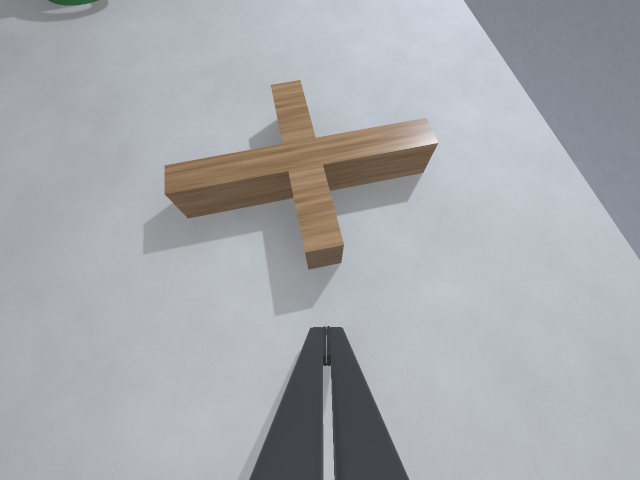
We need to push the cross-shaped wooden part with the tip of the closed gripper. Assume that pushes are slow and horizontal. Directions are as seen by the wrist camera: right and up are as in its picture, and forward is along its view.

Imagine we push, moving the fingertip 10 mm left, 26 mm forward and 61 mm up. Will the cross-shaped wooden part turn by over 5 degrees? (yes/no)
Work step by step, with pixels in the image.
The push goes from (326, 330) to (307, 212).
In the image, it goes mostly up.
The center of mass is at (304, 169). Projected to the push's height, it's at (304, 174).
The push's line passes through the center of mass.
Pushing up, through the center of mass, slides it with almost no turn.
Answer: no

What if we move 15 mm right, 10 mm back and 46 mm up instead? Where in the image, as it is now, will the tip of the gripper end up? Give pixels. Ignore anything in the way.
(359, 238)
